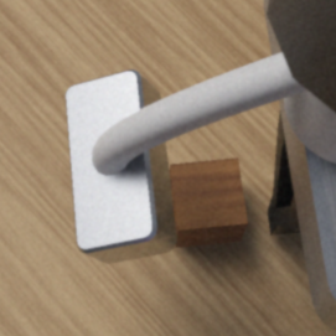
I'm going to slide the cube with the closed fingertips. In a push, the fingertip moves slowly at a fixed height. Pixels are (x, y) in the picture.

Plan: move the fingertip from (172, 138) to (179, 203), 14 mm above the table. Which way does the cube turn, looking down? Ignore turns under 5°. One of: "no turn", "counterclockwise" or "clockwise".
counterclockwise

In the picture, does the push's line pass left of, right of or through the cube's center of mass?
Left of it

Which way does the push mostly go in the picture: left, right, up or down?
down
